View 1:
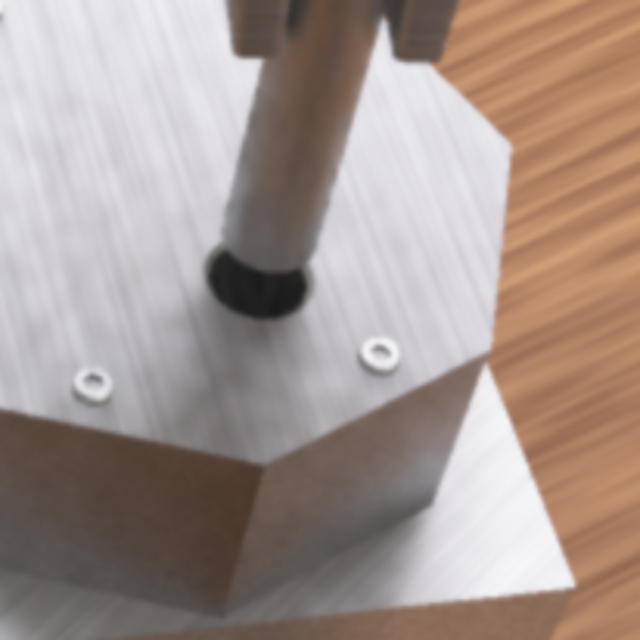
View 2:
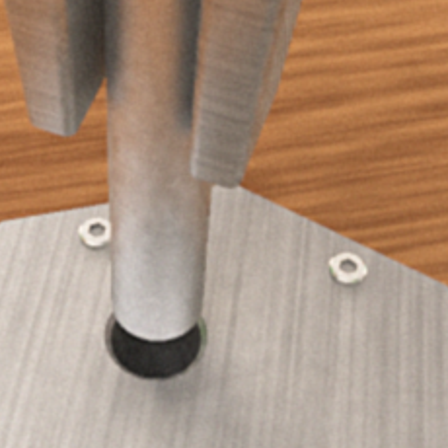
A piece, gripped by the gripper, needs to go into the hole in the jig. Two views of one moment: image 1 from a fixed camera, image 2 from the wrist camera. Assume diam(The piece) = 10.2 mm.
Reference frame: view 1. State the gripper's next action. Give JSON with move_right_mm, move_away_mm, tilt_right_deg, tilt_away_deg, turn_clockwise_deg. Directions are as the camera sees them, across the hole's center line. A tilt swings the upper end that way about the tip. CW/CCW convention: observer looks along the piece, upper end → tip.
{"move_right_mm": 0.1, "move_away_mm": 0.0, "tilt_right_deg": 0, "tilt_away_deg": 0, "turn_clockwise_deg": 0}
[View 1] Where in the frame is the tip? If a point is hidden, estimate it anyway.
(268, 240)
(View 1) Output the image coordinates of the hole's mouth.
(259, 276)
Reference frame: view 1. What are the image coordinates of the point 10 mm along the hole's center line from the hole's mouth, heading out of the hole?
(274, 216)
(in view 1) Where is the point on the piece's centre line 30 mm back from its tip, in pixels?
(320, 43)
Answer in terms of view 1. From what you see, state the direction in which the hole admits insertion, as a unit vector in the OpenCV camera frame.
[-0.01, 0.65, 0.76]
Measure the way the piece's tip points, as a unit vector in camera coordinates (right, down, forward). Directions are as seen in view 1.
[-0.02, 0.65, 0.76]
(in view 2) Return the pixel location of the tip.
(157, 304)
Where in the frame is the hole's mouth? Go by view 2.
(156, 334)
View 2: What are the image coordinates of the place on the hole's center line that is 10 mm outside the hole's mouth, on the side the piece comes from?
(157, 283)
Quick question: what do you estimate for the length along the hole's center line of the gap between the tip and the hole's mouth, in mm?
6 mm
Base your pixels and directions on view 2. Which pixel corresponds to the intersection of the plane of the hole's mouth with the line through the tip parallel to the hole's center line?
(156, 334)
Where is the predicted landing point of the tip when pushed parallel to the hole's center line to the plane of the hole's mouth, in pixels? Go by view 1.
(258, 276)
